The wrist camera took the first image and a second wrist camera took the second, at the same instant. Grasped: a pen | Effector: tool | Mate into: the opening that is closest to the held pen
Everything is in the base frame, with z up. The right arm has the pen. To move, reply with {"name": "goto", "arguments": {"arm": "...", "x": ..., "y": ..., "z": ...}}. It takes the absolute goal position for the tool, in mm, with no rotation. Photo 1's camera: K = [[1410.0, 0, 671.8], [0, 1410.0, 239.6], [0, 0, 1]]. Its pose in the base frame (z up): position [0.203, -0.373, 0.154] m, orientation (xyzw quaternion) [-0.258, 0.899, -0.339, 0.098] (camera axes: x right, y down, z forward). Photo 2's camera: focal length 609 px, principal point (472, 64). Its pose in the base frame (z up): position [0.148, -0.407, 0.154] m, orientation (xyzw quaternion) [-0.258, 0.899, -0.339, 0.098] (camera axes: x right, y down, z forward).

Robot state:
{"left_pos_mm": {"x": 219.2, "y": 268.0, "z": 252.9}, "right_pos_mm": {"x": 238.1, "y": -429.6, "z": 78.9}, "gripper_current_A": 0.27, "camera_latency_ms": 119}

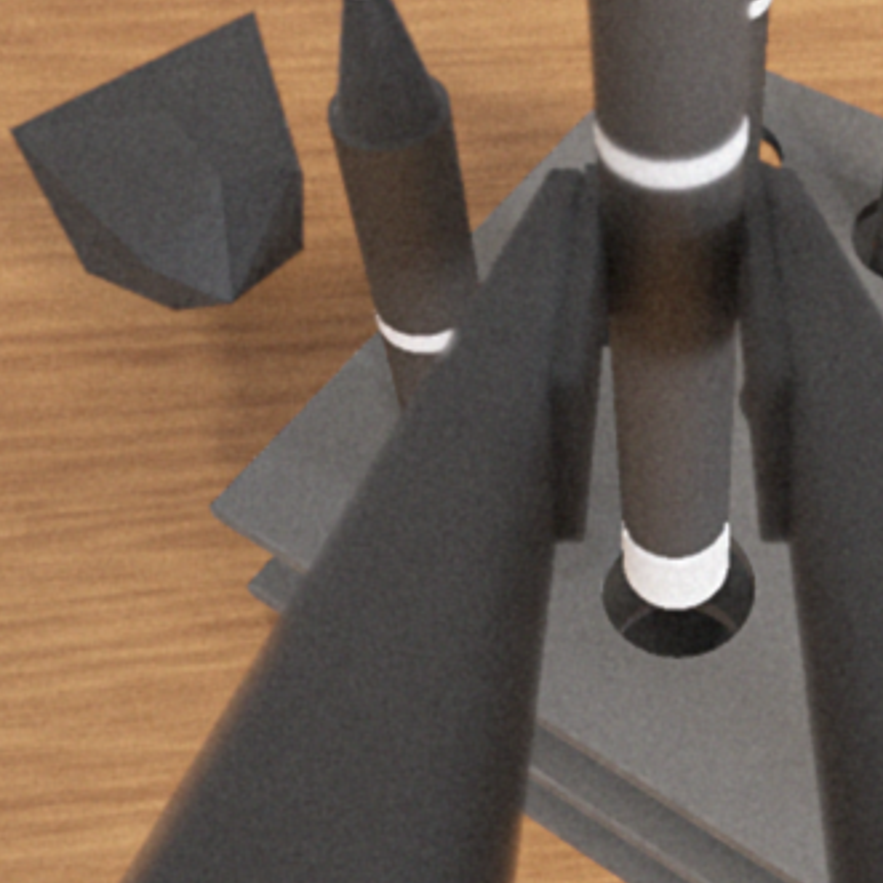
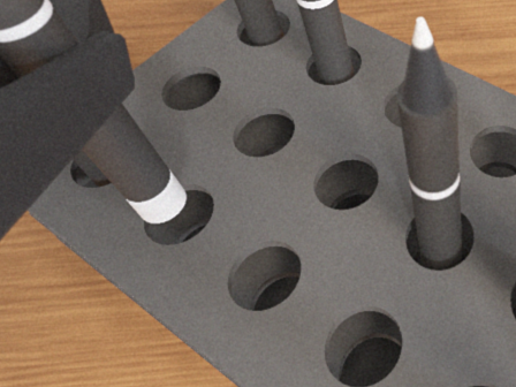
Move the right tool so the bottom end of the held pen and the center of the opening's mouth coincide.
{"name": "goto", "arguments": {"arm": "right", "x": 238.7, "y": -430.9, "z": 72.4}}
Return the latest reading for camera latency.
119 ms
